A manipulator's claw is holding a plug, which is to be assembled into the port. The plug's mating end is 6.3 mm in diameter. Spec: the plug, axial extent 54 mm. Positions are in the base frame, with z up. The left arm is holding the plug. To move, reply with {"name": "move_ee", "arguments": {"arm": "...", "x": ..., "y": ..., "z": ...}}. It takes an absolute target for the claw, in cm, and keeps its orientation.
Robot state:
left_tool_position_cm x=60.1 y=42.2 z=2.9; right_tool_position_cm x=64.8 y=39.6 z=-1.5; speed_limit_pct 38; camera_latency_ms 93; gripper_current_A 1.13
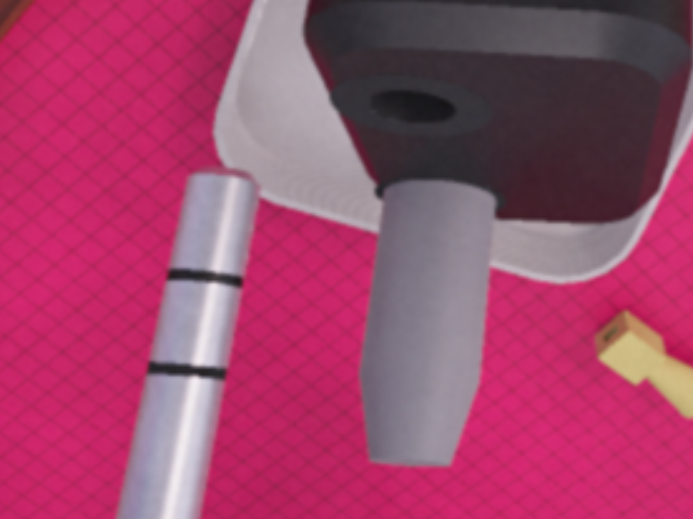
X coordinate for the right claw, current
64.8
